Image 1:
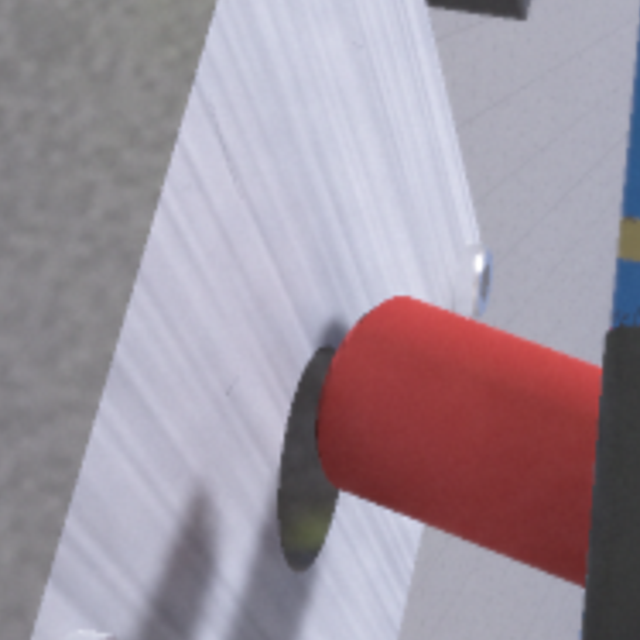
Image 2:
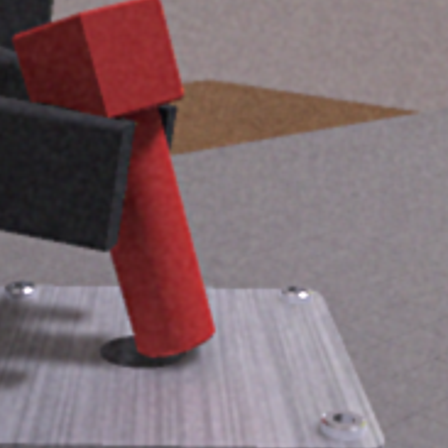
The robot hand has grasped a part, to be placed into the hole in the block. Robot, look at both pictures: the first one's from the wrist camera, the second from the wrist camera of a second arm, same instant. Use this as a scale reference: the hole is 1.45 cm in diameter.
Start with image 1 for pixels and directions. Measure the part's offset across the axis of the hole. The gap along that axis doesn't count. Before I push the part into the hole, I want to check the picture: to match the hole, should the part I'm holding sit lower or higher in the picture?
lower

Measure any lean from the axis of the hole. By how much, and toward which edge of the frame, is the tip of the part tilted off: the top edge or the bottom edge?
11.7° toward the top edge

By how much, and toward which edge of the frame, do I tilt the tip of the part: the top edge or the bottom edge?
11.7° toward the bottom edge

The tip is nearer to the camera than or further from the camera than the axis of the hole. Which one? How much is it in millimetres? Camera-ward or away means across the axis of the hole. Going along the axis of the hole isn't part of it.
3.4 mm further

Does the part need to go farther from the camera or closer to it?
Closer to the camera, by 3.4 mm.

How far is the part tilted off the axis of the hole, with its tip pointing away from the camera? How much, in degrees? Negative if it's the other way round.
13.4
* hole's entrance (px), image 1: (314, 460)
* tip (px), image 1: (368, 390)
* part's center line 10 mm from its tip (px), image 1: (502, 442)
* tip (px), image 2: (177, 343)
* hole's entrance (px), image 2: (142, 351)
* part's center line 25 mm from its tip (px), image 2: (137, 197)
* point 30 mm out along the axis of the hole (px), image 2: (144, 173)
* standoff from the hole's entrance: 2.0 mm
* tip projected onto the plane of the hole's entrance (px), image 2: (177, 354)
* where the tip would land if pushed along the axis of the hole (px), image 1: (339, 386)
